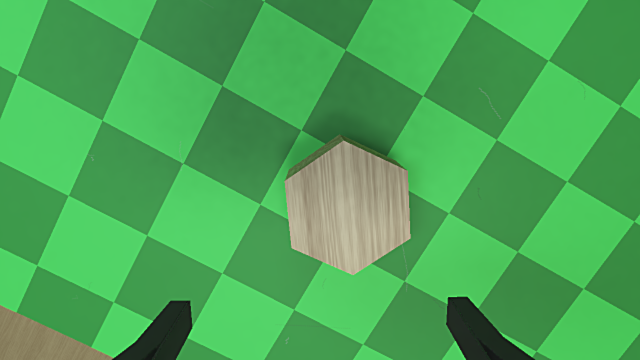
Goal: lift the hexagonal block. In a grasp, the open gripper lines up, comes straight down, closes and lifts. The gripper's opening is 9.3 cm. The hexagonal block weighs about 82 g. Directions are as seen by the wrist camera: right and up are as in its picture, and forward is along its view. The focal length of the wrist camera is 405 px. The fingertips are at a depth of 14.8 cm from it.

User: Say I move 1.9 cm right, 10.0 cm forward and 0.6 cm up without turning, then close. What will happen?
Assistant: It slips out as the fingers close.

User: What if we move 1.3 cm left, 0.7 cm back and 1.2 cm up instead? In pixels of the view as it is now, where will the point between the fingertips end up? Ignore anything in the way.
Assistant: (280, 285)

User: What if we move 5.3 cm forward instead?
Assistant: (319, 277)

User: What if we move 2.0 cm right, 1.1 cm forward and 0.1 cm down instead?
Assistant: (370, 306)
